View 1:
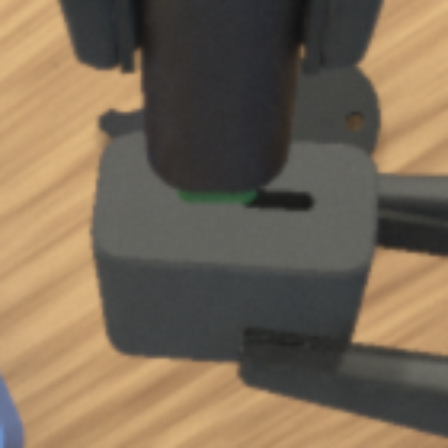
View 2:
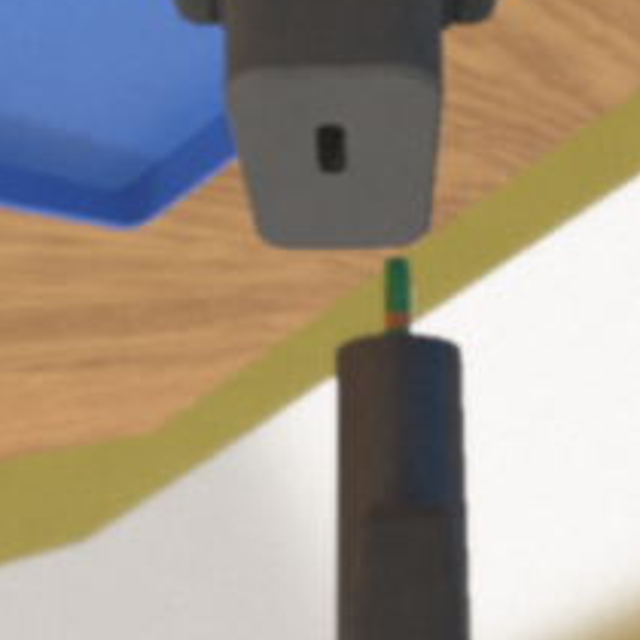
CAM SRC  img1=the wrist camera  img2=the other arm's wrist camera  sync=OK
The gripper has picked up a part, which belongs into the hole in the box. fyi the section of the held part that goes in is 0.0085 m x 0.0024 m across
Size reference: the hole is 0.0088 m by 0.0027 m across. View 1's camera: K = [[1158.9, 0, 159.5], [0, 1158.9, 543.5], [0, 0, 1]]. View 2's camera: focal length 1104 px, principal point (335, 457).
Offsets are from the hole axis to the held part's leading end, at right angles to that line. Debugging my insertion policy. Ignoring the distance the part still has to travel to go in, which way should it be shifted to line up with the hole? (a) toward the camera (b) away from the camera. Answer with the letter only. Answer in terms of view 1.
b

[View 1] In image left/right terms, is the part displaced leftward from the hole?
Yes

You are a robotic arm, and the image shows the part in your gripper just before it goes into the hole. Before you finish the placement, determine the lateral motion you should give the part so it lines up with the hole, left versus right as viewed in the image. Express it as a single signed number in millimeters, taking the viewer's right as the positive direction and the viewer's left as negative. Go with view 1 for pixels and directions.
+7 mm

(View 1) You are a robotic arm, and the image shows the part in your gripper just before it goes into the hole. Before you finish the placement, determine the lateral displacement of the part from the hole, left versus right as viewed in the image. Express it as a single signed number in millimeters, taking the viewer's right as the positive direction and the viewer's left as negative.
-7 mm
